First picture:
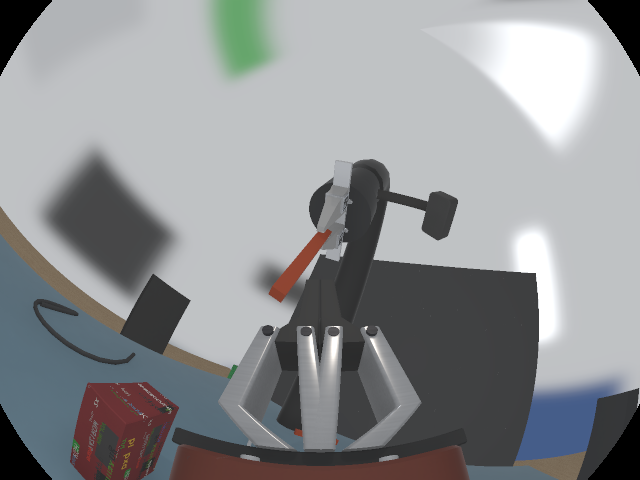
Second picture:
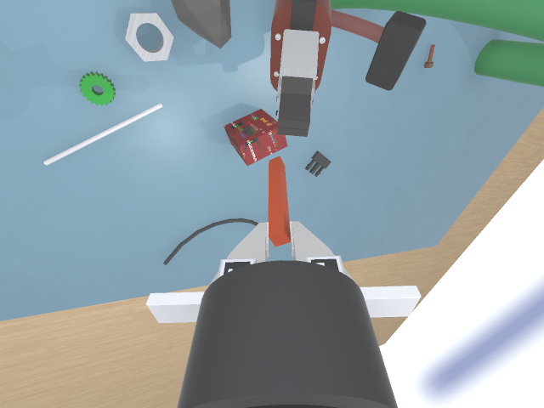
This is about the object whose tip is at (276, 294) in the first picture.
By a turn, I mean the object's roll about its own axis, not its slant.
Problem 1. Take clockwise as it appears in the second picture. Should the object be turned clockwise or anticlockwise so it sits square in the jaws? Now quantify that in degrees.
Clockwise, 22°
